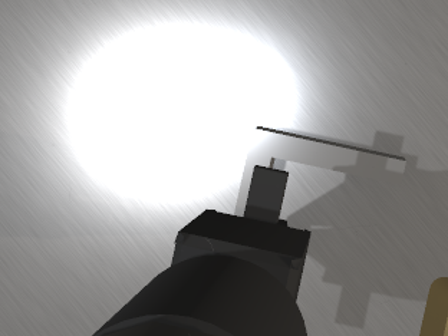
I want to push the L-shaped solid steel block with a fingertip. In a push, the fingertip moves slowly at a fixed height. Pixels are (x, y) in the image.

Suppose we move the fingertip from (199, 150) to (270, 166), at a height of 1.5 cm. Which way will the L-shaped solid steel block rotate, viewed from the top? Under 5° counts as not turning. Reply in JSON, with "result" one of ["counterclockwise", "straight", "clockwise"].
{"result": "straight"}
